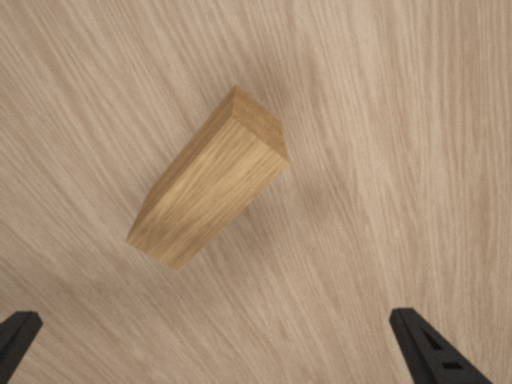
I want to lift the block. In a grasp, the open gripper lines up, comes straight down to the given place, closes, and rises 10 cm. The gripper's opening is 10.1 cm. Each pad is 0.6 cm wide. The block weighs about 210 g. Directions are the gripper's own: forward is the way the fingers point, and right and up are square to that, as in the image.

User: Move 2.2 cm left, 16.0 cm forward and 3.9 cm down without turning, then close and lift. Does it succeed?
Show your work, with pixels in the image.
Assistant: Open fingertips: (142, 170) and (275, 170)
Their height above the table: 2.3 cm
Way in: clear.
The fingers overlap it by 4.7 cm from their tips.
Width at the pads: 6.9 cm
Once gripped, the pads press on it about 20° from head-on.
Weight: about 210 g
Center of mass: (207, 178), 0.0 cm horizontally from the middle of where it's gripped
The pads can hold that.
Answer: Yes
